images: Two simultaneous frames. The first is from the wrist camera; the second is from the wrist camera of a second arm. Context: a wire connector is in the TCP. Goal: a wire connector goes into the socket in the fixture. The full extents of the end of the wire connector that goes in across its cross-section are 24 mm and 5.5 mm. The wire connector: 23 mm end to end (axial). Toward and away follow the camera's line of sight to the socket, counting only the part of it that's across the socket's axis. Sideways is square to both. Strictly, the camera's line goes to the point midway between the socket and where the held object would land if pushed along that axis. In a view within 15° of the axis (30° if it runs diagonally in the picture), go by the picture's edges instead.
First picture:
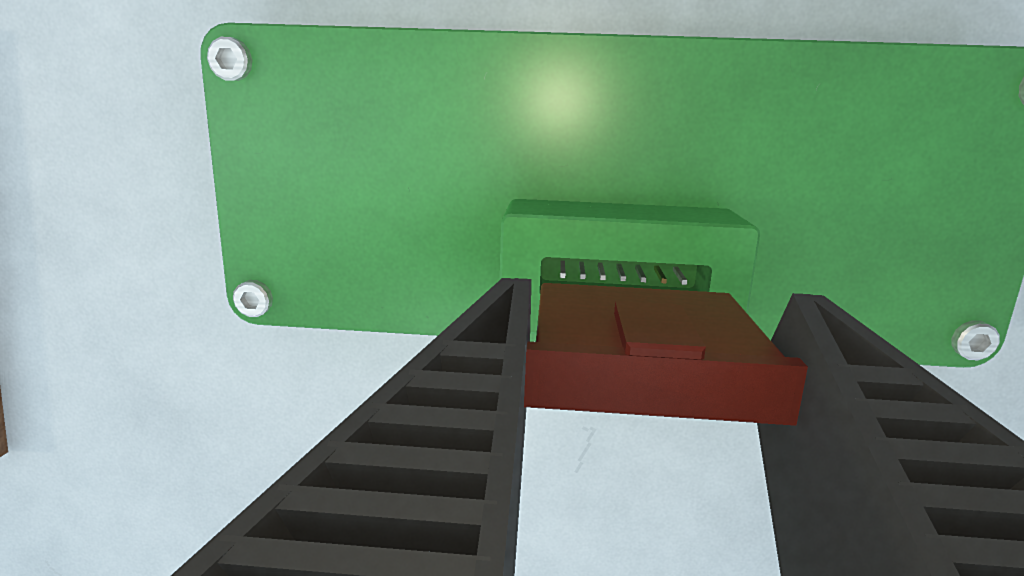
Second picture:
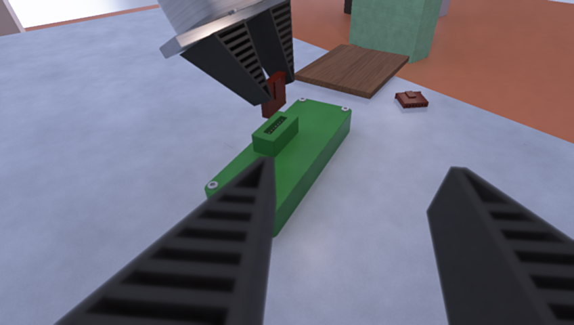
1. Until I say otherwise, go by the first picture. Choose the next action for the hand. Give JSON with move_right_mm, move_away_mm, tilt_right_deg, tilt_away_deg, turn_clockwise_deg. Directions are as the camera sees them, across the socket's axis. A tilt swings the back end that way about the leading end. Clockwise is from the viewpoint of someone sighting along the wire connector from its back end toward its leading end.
{"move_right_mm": 0.0, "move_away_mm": 0.0, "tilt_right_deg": 0, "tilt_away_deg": 0, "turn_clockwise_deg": 0}
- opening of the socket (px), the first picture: x=624, y=281
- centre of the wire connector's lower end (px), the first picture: x=633, y=307
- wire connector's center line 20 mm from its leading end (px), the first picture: x=656, y=374
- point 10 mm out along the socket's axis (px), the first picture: x=632, y=303
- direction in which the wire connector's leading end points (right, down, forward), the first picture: [0.07, -0.30, 0.95]
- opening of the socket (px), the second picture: x=275, y=124
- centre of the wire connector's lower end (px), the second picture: x=274, y=110
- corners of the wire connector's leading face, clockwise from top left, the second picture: x=261, y=117, x=279, y=101, x=286, y=103, x=268, y=119
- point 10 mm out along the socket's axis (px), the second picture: x=274, y=112
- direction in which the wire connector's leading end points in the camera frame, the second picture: [0.04, 0.77, 0.63]
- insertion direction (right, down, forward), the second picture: [0.04, 0.77, 0.63]
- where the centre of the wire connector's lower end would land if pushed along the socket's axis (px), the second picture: x=275, y=124
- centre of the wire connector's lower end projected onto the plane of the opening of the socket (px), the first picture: x=624, y=281
